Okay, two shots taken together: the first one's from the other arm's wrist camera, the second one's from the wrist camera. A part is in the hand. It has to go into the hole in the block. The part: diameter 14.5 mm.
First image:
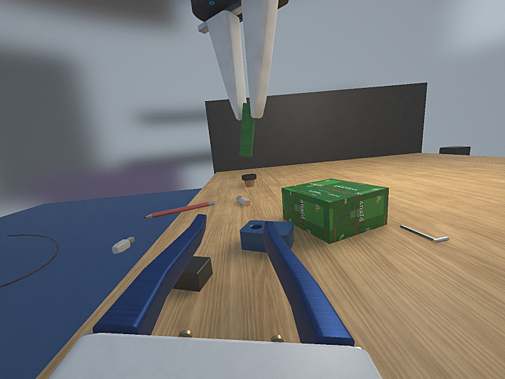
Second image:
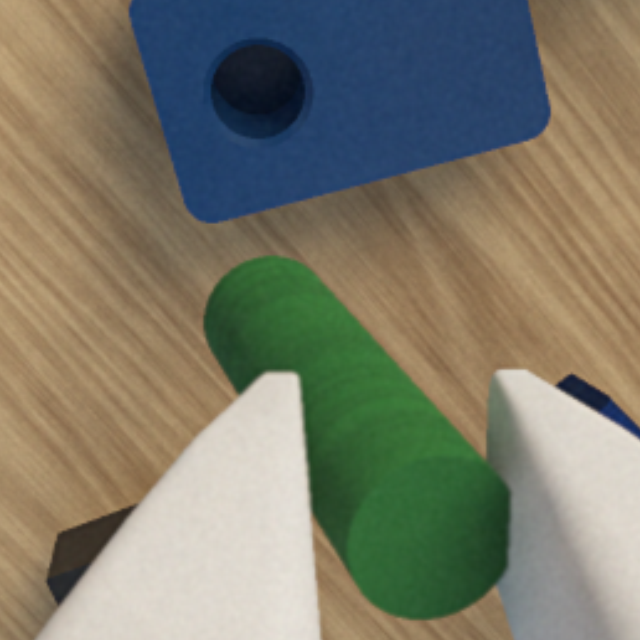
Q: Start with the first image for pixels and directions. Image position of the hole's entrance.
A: [256, 226]

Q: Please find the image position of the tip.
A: [245, 155]

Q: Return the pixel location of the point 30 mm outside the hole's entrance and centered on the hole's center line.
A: [254, 204]

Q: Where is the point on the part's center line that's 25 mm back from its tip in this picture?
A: [247, 133]

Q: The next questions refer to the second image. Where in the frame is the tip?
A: [267, 318]

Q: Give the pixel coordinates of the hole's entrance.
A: [258, 93]

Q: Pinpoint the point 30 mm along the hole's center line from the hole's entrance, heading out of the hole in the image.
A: [259, 133]

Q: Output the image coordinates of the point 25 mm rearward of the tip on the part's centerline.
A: [328, 399]

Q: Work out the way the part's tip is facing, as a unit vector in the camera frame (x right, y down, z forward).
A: [-0.25, -0.34, 0.91]

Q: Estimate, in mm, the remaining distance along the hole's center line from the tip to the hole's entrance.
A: 91.2 mm

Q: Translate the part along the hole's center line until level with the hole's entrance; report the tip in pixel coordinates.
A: [259, 141]

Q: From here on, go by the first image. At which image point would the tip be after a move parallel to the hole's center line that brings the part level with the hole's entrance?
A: [252, 228]

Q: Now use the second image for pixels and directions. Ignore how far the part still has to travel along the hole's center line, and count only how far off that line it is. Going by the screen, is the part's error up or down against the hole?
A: The error is down on the screen.

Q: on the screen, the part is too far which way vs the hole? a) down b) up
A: a

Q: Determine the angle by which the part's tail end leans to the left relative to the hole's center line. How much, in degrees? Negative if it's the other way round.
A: -13

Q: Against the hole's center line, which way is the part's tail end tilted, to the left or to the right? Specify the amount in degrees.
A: 13 deg right
